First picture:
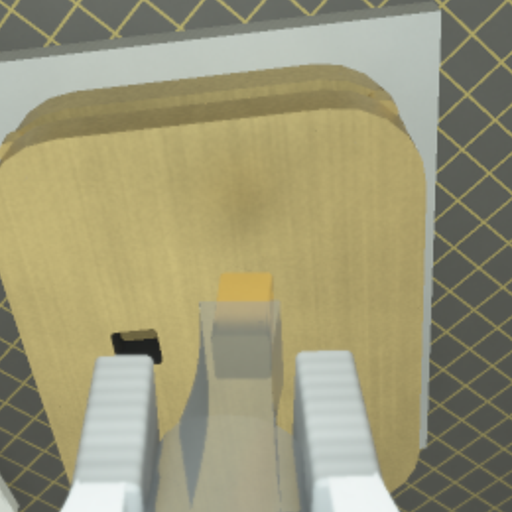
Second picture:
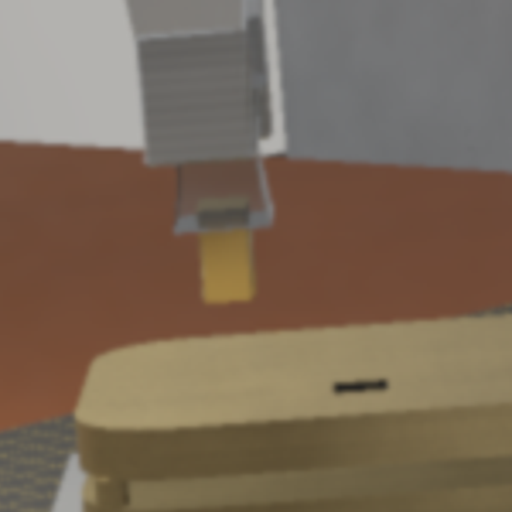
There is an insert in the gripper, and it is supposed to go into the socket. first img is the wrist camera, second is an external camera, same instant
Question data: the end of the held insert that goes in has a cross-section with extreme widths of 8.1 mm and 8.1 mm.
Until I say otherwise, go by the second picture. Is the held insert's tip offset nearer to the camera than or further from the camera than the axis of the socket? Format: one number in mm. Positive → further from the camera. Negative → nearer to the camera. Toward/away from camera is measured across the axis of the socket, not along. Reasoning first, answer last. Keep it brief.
The second picture: tip at (230, 294), socket at (360, 386)
The first picture: tip at (247, 292), socket at (137, 348)
Let g be the gap along the axis, d the offset away from the second picture's camera, and s the offset to the right in the second picture
s ≈ -19.1 mm
In the second picture it looks 15.9 mm out along the axis: 0.98 g + 0.19 d = 15.9
In the first picture it looks 16.1 mm across the axis (right is positive): 0.96 d + 0.28 s = 16.1
Solving: g = 11.9 mm, d = 22.3 mm
=> 22.3
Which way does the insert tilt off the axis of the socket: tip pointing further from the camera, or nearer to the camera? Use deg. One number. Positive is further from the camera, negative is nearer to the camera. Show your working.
If it were straight, the insert would be seen about 81° from end-on
It's seen about 75° from end-on
Its tail end leans 81 - 75 = 6° nearer to the camera, so its tip points further from the camera
=> 6
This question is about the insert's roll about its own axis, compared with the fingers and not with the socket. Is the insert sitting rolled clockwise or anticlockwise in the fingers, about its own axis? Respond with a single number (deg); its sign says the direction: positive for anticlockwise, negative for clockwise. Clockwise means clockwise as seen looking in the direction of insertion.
3
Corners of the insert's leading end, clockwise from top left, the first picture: (221, 272), (271, 272), (273, 311), (224, 311)
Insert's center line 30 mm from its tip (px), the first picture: (234, 441)
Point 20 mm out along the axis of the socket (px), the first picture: (126, 431)
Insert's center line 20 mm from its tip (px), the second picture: (220, 172)
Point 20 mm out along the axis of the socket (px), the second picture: (349, 256)
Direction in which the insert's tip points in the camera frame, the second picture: [0.09, 0.99, 0.08]
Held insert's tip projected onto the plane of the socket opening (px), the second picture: (236, 368)
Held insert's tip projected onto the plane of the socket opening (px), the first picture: (244, 249)
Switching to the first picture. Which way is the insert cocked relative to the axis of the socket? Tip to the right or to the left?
Right
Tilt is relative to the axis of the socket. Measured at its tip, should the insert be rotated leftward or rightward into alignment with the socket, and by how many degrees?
Leftward, 6°
